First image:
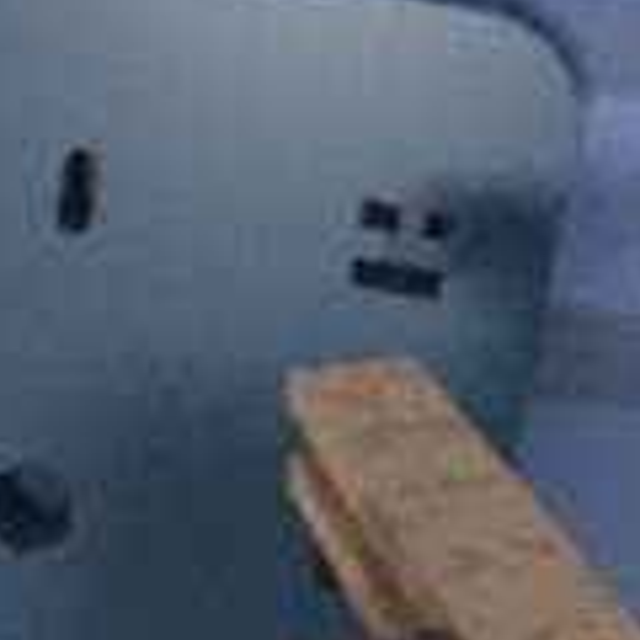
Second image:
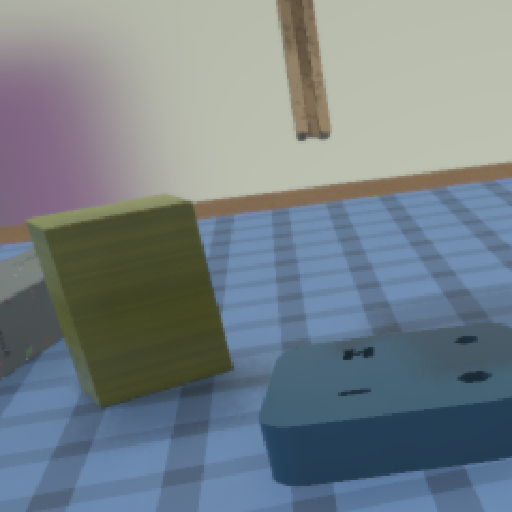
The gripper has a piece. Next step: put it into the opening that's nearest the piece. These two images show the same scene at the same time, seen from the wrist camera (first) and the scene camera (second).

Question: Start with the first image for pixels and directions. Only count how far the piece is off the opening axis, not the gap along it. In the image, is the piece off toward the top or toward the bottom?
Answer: Top

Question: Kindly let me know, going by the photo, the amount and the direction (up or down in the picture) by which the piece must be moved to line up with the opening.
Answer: Down, 1 mm

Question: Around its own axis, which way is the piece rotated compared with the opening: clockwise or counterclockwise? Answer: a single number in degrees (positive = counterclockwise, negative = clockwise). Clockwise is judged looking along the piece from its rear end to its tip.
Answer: +10.4

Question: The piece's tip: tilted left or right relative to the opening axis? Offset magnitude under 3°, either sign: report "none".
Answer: Left

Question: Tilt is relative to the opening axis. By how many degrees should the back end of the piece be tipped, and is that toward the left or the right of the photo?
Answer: 18.4°, toward the left.

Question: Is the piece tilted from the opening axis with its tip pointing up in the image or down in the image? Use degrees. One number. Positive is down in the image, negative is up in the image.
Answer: -3.9

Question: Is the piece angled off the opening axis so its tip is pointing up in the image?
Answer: Yes
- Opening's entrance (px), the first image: (401, 249)
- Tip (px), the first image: (351, 421)
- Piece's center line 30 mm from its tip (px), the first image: (464, 586)
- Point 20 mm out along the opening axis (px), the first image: (389, 292)
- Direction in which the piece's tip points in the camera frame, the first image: [-0.32, -0.18, 0.93]
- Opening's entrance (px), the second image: (358, 353)
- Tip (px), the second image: (313, 137)
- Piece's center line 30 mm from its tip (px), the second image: (298, 30)
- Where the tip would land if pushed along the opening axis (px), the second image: (354, 354)
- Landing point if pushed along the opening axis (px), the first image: (402, 236)
